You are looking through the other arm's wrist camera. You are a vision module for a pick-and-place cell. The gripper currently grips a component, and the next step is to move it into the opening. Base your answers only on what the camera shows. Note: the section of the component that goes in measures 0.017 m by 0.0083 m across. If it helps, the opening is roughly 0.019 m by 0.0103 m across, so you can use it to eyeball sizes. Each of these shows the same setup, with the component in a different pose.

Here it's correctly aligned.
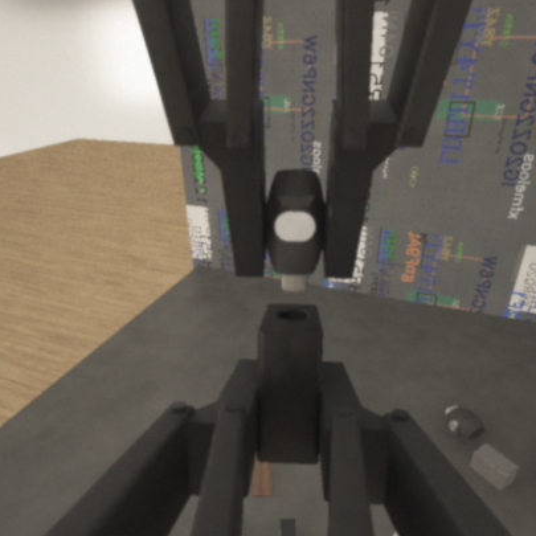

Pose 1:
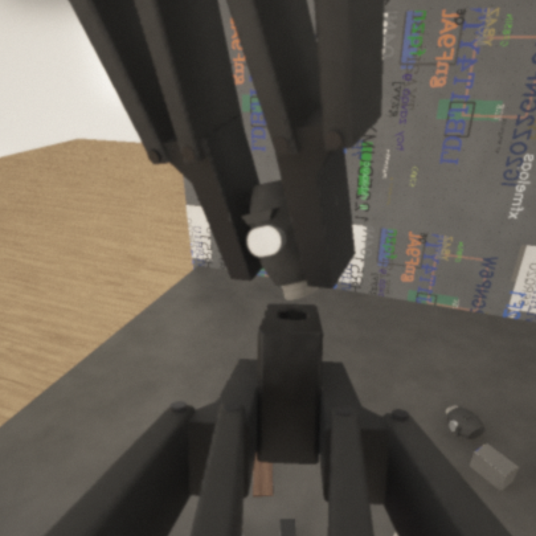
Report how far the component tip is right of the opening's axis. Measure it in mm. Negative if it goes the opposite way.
3.2
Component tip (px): (302, 294)

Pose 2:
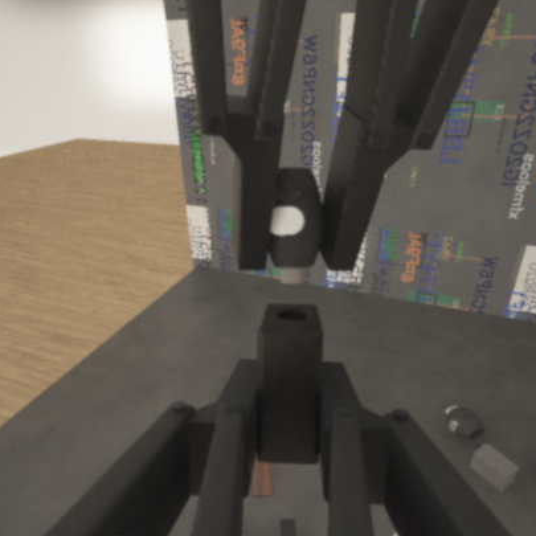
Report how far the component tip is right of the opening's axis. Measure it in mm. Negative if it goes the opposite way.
0.1
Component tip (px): (294, 281)

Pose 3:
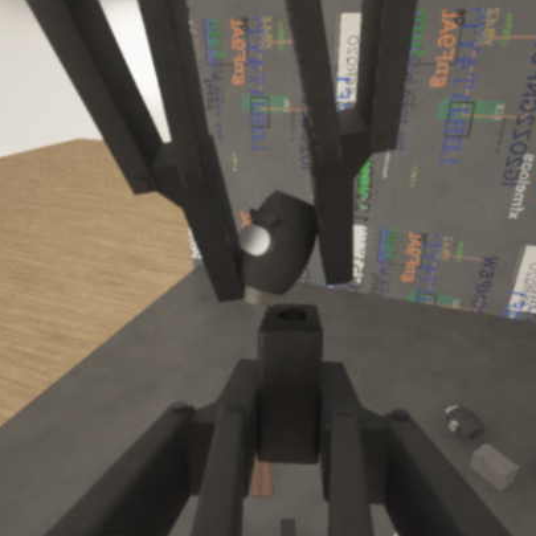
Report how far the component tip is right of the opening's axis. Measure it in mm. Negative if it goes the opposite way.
-13.3
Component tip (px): (257, 301)

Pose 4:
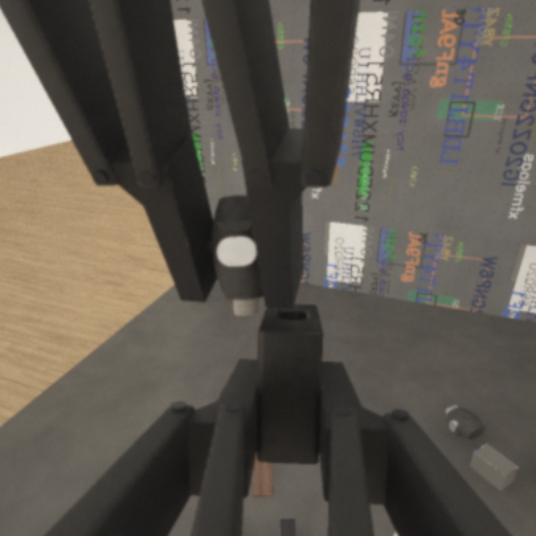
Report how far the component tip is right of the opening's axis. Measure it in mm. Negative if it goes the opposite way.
-16.9
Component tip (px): (247, 312)

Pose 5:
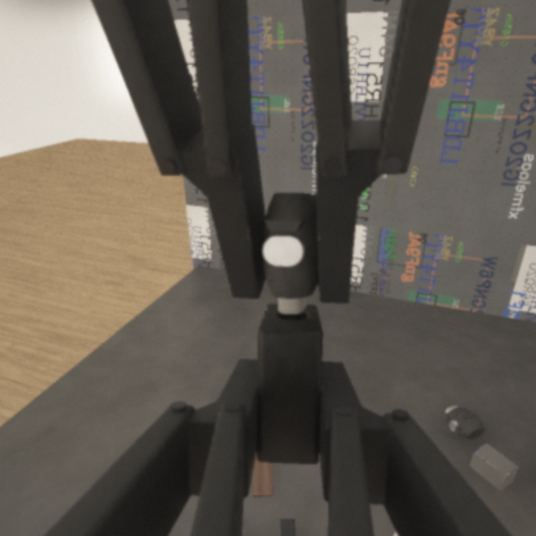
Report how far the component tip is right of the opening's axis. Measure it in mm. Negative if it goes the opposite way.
-0.2
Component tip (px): (292, 309)

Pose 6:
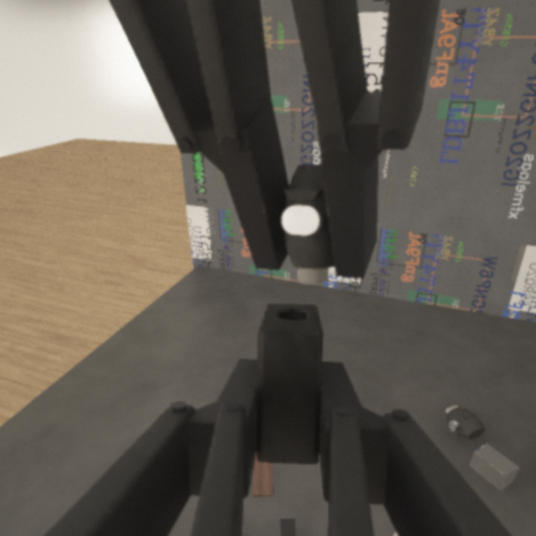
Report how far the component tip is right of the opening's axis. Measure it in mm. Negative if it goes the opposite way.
7.2
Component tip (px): (313, 281)
